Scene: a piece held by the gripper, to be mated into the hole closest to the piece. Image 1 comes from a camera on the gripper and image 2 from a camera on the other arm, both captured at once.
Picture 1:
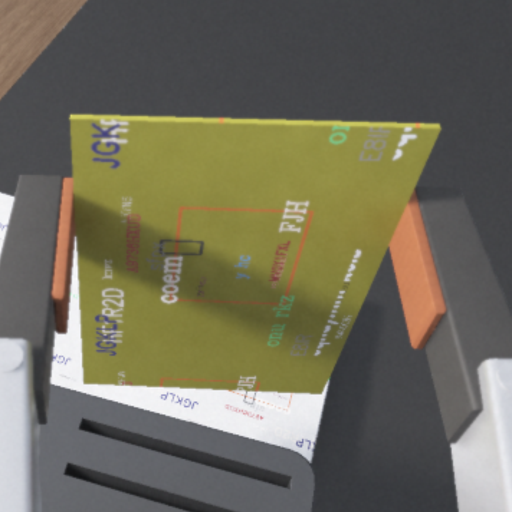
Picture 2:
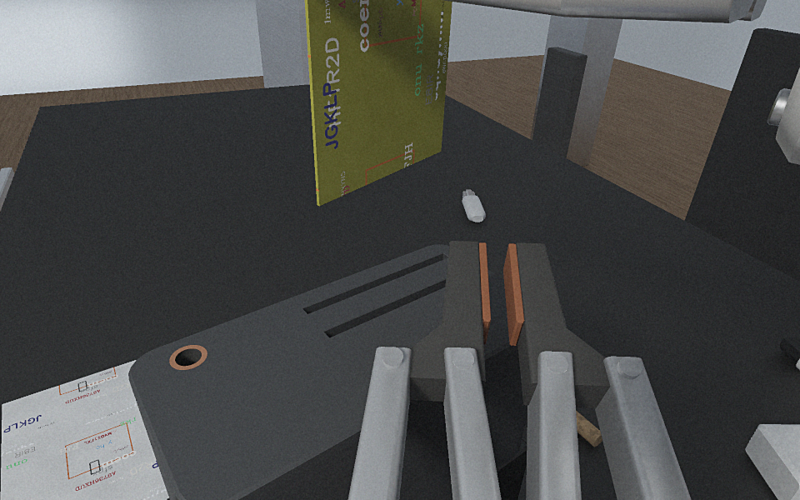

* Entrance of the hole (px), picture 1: (183, 452)
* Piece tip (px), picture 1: (201, 387)
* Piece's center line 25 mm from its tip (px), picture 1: (212, 331)
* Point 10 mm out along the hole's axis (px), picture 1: (186, 436)
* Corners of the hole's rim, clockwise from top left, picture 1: (82, 417), (292, 476), (290, 488), (79, 428)
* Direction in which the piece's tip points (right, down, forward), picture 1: [0.02, 0.64, 0.77]
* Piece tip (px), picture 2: (386, 175)
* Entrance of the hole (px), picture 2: (381, 280)
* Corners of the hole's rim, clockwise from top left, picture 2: (302, 308), (443, 252), (449, 256), (307, 313)
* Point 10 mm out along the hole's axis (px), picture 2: (382, 254)
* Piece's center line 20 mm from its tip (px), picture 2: (387, 108)
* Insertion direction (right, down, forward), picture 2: [-0.03, 0.85, 0.53]
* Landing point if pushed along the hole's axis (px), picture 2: (384, 278)
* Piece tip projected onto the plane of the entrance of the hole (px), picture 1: (188, 451)
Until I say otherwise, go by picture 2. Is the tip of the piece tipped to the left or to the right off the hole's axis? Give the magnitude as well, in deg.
0°
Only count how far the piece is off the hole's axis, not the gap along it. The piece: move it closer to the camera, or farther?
Closer
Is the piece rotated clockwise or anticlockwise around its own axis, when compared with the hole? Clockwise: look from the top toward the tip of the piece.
Anticlockwise
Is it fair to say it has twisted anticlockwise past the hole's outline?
Yes
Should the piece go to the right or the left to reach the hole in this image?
The left
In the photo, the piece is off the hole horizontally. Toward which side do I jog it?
The left side
